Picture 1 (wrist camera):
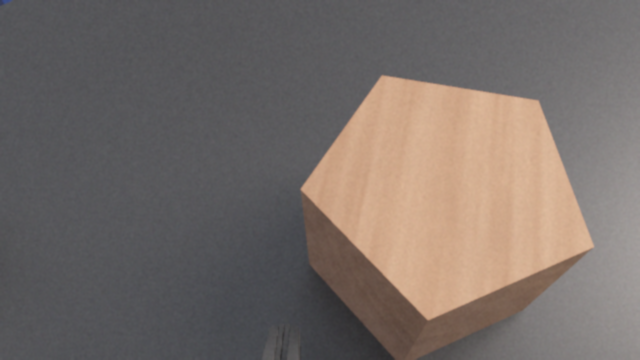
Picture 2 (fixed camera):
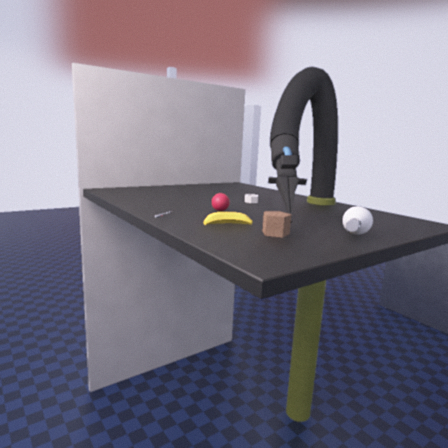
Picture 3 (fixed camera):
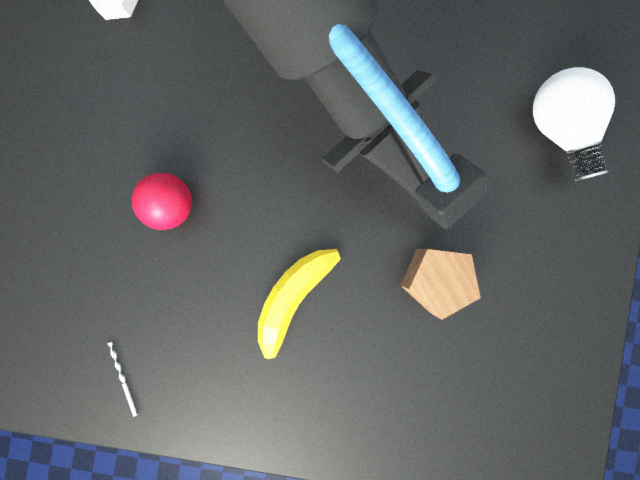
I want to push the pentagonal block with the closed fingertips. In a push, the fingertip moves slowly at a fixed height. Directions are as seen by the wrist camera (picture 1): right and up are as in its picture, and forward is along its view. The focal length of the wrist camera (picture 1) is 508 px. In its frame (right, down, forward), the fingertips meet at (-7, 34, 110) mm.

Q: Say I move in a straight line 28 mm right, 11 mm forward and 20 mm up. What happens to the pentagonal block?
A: It slides along with almost no turn.

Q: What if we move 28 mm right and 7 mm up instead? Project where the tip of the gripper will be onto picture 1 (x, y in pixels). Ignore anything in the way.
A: (414, 303)

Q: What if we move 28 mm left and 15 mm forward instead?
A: (174, 316)

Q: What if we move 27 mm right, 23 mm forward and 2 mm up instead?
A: (393, 299)
